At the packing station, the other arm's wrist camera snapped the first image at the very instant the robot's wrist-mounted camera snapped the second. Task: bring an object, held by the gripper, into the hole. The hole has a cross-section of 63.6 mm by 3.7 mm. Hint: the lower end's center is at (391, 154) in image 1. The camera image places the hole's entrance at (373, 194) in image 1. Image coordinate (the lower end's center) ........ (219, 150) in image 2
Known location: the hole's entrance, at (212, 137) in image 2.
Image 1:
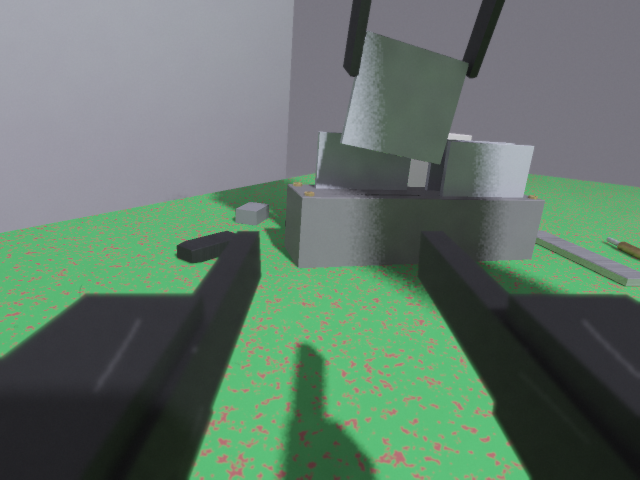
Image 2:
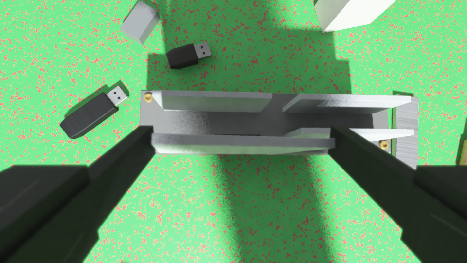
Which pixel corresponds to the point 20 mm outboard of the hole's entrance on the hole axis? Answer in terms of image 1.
(377, 161)

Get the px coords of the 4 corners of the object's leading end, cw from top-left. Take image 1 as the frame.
(339, 143), (436, 164), (440, 164), (341, 143)

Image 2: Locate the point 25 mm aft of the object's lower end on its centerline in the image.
(229, 147)

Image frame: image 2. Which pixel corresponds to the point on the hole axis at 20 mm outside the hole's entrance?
(212, 133)

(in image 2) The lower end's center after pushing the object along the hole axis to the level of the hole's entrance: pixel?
(218, 153)

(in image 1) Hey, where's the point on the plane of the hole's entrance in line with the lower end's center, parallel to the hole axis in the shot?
(386, 198)

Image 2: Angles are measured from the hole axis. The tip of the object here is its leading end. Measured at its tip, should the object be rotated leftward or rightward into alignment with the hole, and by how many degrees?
Rightward, 8°

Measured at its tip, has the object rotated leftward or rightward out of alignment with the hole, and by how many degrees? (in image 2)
Leftward, 8°

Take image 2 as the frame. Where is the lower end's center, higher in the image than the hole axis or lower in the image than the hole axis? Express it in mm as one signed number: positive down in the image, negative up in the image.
10

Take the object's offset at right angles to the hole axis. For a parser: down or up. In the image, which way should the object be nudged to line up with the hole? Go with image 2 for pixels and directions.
up
